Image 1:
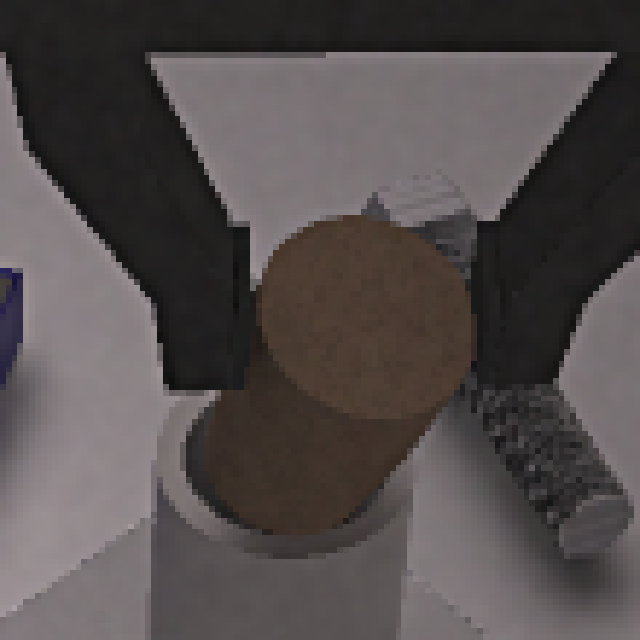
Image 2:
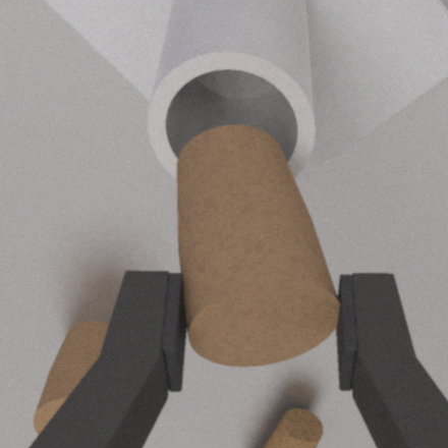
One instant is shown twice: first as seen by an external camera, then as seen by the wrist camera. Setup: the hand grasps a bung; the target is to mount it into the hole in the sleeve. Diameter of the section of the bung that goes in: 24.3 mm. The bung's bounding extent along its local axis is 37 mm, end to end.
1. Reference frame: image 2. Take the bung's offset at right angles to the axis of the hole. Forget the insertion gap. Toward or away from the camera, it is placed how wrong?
Too far away from the camera

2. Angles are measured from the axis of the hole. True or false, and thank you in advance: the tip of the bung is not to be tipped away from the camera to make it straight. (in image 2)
False

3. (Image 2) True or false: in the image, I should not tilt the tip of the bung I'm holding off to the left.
True
